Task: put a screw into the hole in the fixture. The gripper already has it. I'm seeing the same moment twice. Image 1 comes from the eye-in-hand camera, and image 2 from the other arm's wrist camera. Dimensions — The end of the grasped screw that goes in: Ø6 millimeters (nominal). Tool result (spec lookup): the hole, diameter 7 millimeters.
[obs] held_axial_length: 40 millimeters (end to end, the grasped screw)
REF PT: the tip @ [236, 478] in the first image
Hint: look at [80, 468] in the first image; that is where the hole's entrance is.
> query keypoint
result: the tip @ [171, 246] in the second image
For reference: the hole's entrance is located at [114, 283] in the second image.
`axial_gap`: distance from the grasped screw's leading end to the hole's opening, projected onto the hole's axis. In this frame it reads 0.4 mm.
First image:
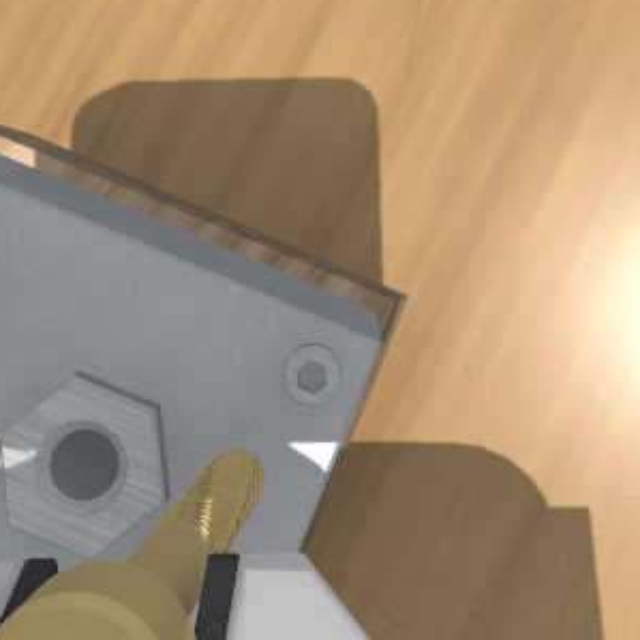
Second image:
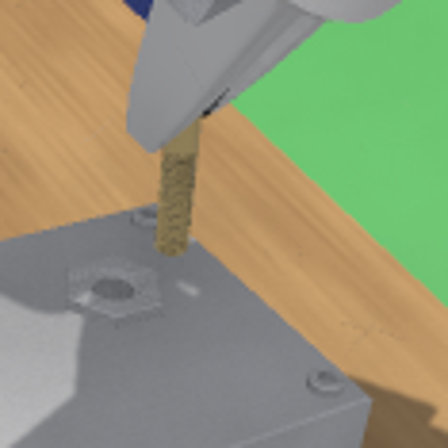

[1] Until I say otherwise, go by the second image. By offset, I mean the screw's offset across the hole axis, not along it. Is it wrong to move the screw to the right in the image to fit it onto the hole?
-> Yes
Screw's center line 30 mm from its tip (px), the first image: [133, 621]
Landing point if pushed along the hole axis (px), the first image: [237, 477]

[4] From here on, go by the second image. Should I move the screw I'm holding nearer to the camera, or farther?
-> I should move it nearer.

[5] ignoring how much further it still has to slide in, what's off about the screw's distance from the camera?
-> it's too far
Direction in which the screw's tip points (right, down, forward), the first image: [0.07, 0.10, 0.99]
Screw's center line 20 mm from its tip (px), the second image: [180, 150]
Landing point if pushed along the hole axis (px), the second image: [171, 248]
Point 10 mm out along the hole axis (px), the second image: [121, 232]

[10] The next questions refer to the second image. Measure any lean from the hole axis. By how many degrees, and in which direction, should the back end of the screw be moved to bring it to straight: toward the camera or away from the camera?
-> 4°, away from the camera

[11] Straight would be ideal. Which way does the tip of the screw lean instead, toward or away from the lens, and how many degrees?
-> Away from the lens, 4°
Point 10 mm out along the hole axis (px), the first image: [44, 503]
